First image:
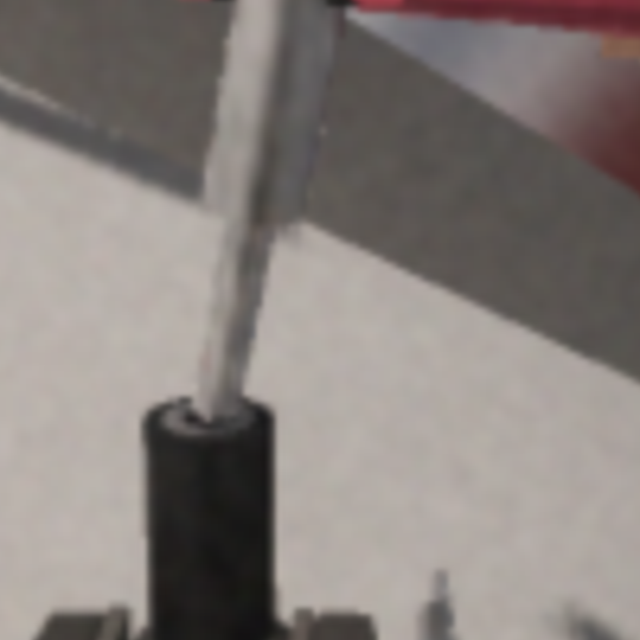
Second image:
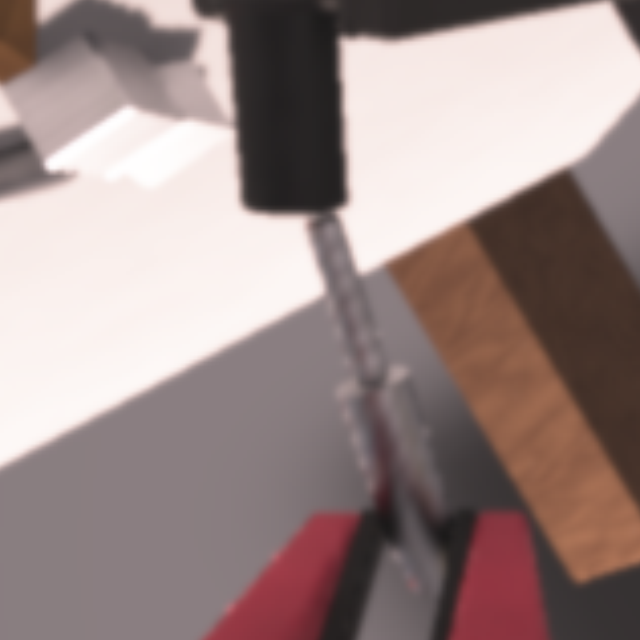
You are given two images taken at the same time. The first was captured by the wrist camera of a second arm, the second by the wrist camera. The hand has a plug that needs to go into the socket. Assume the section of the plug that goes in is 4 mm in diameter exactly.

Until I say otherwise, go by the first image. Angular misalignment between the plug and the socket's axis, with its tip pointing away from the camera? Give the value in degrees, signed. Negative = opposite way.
10

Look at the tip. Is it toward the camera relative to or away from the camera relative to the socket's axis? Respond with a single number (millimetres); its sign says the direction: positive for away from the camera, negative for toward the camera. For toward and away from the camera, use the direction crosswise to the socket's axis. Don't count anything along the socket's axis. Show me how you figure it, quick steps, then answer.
The first image: tip at (214, 412), socket at (208, 417)
The second image: tip at (320, 216), socket at (295, 204)
Let g be the gap along the axis, d the offset away from the first image's camera, and s the offset to the right in the first image
s ≈ 0.5 mm
In the first image it looks 0.4 mm out along the axis: 0.93 g + 0.36 d = 0.4
In the second image it looks 2.4 mm across the axis (right is positive): -0.8 d + 0.61 s = 2.4
Solving: g = 1.4 mm, d = -2.6 mm
Answer: -2.6

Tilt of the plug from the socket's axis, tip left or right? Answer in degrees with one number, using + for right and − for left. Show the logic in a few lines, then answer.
Tip at (214, 412)
30 mm back along its center line: (282, 51)
If it were straight, that would be at (206, 31)
The difference has a component of 73.8 px right
At about 13.8 px/mm, that's 73.8 / 13.8 = 5.3 mm
Its back end leans asin(5.3 / 30) = 10° that way, so its tip points left
Answer: -10

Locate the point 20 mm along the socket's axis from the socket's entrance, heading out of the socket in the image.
(203, 177)

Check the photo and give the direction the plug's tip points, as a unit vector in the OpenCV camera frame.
[-0.20, 0.90, 0.38]

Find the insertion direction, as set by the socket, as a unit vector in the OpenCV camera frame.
[-0.01, 0.97, 0.25]

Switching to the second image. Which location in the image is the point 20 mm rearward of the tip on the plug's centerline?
(378, 398)

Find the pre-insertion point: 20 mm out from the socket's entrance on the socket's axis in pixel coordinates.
(308, 395)

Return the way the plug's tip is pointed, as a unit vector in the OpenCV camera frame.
[-0.23, -0.89, -0.39]

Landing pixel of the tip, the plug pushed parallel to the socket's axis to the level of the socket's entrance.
(319, 201)

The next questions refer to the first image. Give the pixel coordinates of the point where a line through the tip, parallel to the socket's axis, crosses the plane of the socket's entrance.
(214, 430)

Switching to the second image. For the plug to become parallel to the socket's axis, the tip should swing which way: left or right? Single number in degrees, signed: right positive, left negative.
14
